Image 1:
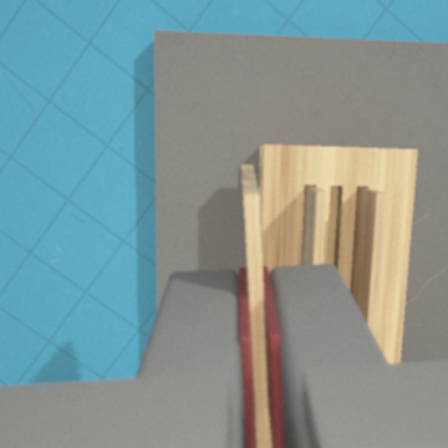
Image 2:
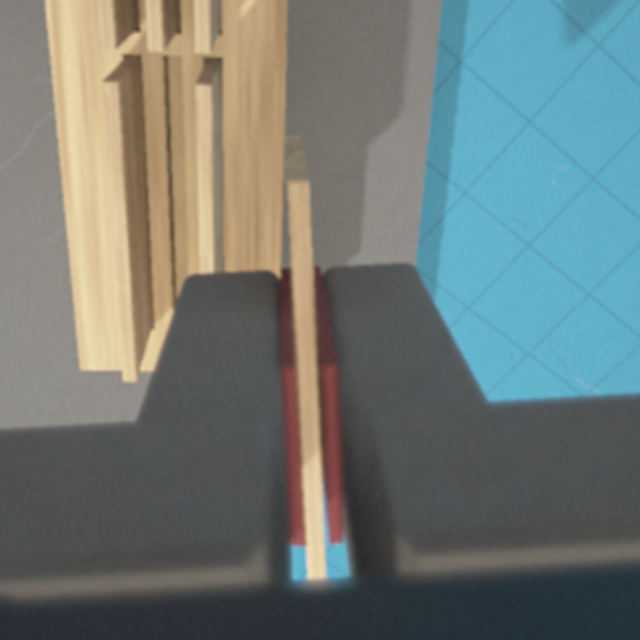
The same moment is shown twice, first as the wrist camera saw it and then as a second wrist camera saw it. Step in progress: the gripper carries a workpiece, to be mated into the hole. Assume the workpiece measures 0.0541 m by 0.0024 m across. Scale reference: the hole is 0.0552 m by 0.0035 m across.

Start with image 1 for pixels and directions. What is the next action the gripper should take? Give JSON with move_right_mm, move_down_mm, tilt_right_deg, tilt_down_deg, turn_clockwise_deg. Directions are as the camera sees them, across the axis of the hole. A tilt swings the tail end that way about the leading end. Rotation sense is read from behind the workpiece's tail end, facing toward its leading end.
{"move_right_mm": 23.0, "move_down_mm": 6.6, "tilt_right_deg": 0, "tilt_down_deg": -7, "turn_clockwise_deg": 4}
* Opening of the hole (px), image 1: (331, 284)
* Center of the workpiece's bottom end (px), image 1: (253, 285)
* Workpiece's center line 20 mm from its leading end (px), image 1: (255, 317)
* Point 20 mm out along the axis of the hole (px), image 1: (343, 301)
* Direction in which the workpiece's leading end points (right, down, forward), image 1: [-0.05, -0.34, 0.94]
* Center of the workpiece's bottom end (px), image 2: (300, 301)
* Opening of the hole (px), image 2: (177, 202)
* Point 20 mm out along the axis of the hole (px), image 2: (165, 240)
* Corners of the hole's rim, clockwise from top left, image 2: (162, 55), (182, 55), (190, 329), (173, 329)
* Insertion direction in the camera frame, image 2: [-0.04, -0.44, 0.90]
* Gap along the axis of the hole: 30.8 mm
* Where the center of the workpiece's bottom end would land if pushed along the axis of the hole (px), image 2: (296, 234)
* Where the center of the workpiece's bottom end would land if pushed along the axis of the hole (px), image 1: (249, 262)
